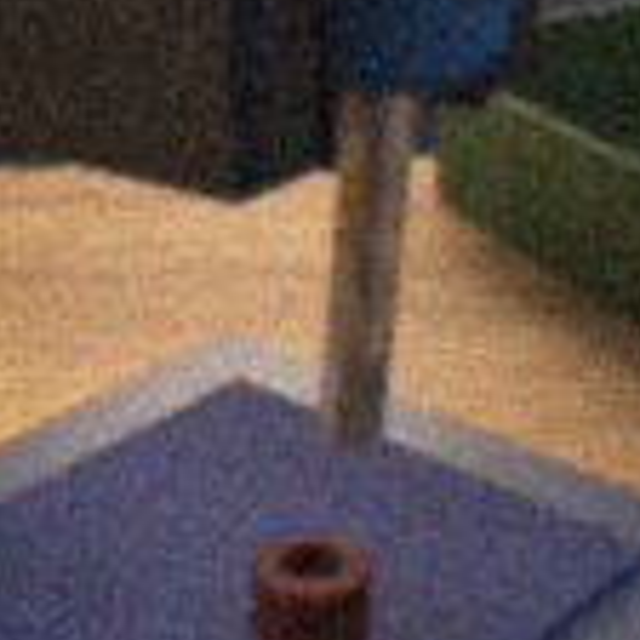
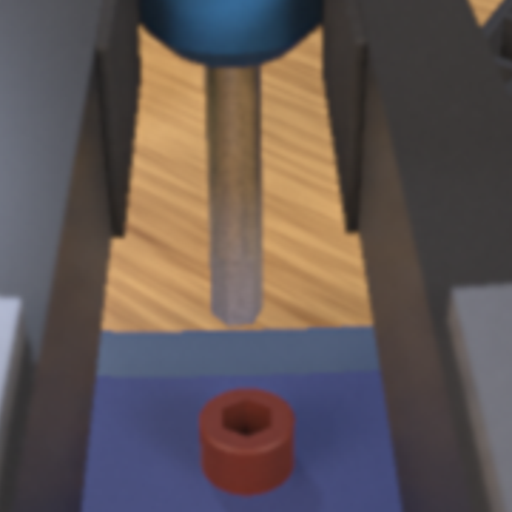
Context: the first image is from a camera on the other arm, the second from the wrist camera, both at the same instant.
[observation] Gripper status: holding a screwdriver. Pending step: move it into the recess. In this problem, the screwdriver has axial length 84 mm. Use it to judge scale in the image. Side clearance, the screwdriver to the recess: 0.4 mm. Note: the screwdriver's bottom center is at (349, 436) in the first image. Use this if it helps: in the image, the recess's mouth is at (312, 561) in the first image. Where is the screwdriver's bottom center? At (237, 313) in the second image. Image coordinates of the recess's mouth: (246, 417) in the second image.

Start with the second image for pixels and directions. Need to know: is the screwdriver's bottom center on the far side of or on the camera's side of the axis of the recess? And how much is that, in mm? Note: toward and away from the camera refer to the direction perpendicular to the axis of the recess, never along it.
far side, 3 mm
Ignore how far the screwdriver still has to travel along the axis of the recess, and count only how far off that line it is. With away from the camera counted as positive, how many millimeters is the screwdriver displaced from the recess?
3 mm
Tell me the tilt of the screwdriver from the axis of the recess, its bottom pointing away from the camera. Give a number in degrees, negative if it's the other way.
-3
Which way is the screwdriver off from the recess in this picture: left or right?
left
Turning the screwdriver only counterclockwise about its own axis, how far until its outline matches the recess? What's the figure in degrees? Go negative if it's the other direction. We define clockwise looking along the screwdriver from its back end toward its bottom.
21
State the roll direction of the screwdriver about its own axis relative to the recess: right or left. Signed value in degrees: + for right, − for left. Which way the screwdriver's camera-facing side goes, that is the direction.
-21
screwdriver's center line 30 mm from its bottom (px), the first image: (377, 136)
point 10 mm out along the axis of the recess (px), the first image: (315, 474)
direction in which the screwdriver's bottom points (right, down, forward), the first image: [-0.03, 0.86, 0.51]
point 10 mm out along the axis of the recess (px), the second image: (246, 360)
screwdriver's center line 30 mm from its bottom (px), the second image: (232, 92)
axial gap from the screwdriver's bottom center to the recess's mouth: 15 mm
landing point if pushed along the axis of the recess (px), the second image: (238, 401)
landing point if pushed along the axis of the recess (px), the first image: (343, 569)
